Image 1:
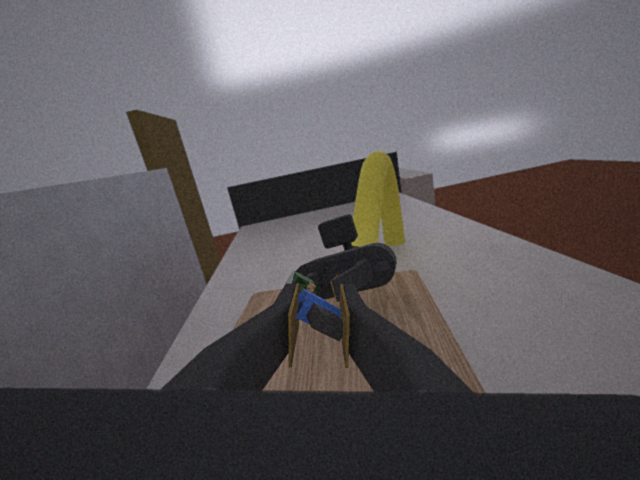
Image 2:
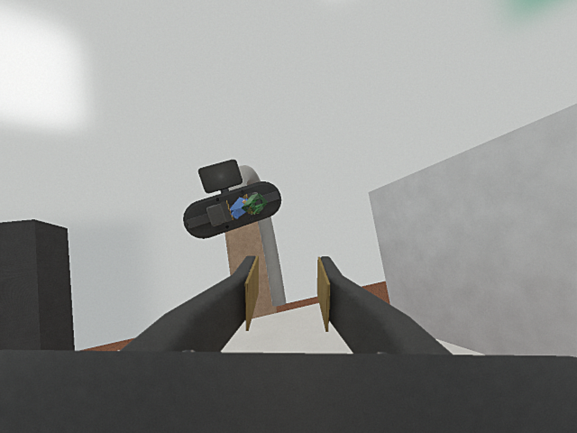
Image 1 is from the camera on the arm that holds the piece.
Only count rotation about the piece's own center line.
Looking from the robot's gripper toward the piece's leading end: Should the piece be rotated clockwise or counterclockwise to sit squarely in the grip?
counterclockwise
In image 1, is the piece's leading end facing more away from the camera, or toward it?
away
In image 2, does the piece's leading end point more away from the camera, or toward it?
toward
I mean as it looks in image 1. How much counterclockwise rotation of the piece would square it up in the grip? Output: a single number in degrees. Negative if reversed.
30.7
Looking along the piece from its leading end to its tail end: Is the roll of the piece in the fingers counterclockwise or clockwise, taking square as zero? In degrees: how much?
counterclockwise, 30.7 degrees
